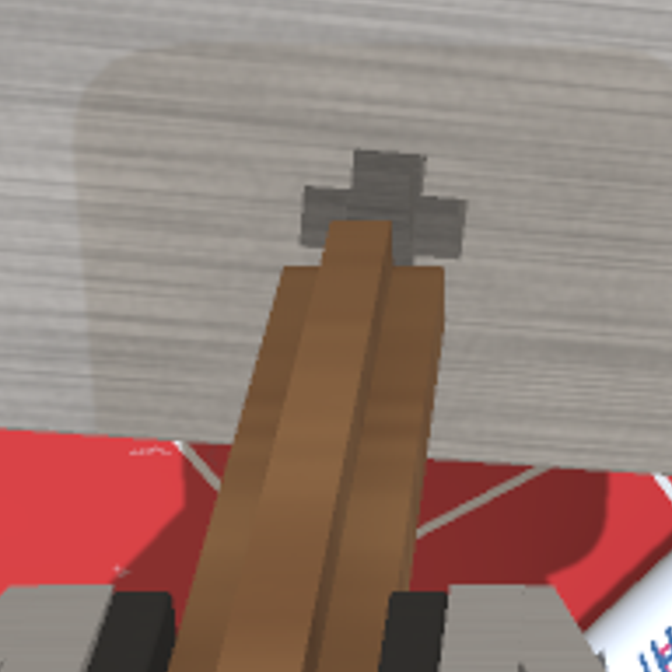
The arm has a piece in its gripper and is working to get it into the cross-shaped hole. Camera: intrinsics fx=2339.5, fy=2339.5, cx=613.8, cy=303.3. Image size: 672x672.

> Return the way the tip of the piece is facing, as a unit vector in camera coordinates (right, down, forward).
[0.00, -0.44, 0.90]
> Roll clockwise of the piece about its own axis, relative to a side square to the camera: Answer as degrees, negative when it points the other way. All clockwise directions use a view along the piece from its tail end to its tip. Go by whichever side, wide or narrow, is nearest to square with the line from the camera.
-13.2
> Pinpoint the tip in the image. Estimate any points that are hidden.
(365, 291)
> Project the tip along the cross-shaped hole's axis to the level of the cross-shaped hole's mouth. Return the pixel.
(367, 180)
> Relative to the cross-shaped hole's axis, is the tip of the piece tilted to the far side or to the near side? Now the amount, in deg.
5.7 degrees to the far side
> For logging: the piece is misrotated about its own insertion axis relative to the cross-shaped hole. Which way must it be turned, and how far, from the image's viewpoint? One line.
clockwise 7.9 degrees
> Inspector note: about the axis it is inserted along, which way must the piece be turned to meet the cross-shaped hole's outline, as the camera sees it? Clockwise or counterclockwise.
clockwise
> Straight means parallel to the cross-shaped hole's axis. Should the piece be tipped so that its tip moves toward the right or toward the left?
Its tip should move toward the left.
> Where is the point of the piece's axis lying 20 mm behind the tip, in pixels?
(327, 474)
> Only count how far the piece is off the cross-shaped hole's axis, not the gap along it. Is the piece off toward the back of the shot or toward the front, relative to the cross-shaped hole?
Toward the front
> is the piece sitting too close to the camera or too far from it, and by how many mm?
too close to the camera, 3 mm
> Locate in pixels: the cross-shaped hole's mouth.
(383, 223)
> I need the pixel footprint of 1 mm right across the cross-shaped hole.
16.5
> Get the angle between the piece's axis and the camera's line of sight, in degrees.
26.7
